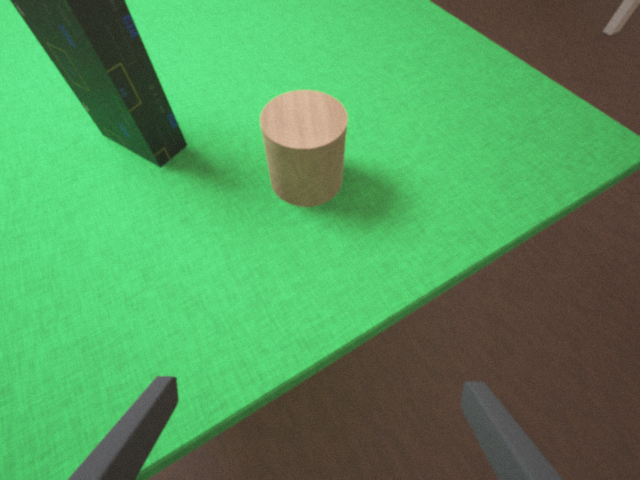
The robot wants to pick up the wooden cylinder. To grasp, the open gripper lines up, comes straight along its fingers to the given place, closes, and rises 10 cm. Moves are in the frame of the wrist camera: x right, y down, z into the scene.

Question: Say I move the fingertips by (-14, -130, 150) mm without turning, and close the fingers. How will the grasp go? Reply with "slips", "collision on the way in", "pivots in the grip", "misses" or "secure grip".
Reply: secure grip

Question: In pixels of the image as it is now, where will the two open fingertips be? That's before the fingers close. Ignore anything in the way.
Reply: (238, 141) and (365, 142)
